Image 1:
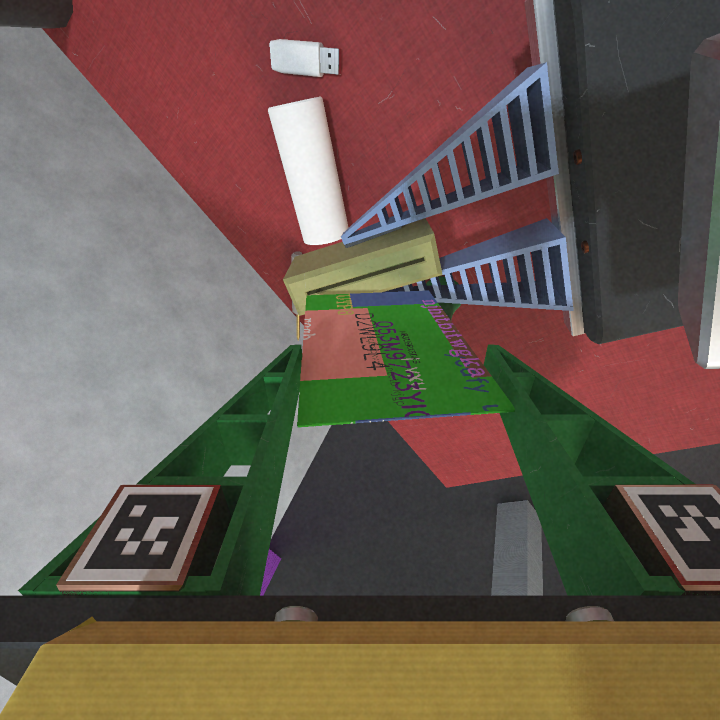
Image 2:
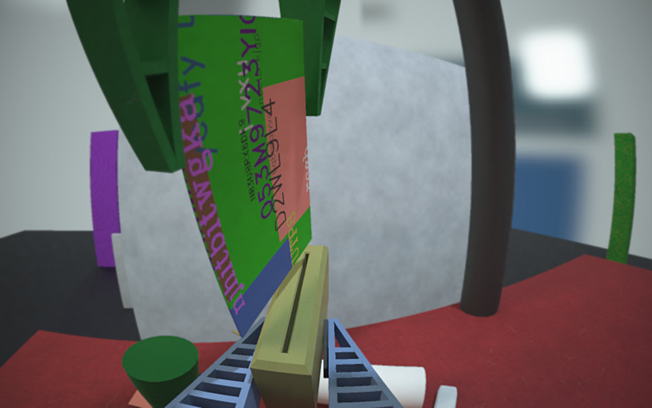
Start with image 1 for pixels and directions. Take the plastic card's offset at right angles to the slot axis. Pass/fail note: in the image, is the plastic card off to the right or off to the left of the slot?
Off to the right
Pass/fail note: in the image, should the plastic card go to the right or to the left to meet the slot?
To the left
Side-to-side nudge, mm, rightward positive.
-2.0 mm
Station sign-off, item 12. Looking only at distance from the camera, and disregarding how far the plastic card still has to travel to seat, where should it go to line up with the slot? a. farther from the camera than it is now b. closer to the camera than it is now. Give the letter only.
b
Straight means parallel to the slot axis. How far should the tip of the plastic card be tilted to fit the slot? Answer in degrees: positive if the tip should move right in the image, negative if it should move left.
+7°
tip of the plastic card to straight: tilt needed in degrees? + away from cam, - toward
-2°
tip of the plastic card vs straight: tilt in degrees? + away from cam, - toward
+2°
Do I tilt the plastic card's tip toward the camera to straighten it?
Yes.
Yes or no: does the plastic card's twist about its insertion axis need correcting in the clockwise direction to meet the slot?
No
